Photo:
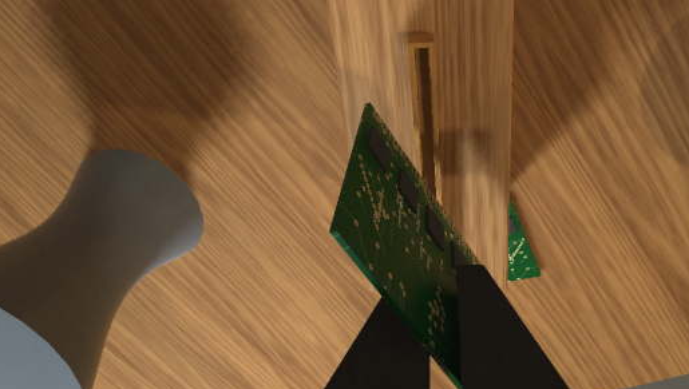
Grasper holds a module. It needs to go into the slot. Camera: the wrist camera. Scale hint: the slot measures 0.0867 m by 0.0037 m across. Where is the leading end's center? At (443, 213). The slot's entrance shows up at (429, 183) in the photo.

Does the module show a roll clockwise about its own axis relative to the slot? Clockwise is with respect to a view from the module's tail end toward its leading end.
No
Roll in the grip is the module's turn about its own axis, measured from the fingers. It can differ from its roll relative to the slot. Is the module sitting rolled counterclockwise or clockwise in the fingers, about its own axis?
Counterclockwise
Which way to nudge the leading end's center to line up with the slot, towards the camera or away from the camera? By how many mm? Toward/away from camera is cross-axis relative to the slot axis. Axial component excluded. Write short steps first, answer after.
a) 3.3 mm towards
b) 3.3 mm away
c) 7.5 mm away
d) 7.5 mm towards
Leading end at (443, 213), slot at (429, 183)
Gap along the axis ≈ 4.2 mm
Pushed straight in, it lands at (443, 204)
Its miss has a component of 20.2 px away from the camera
Scale that way ≈ 2.68 px/mm
Offset = 20.2 / 2.68 = 7.5 mm
Final answer: d
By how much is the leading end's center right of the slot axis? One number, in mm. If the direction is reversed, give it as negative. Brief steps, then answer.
Leading end at (443, 213), slot at (429, 183)
Gap along the axis ≈ 4.2 mm
Pushed straight in, it lands at (443, 204)
Its miss has a component of 13.6 px right
Scale that way ≈ 3.31 px/mm
Offset = 13.6 / 3.31 = 4.1 mm
Final answer: 4.1
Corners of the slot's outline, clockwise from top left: (414, 49), (428, 48), (441, 289), (430, 289)
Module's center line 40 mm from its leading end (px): (447, 335)
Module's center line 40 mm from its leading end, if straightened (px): (447, 335)
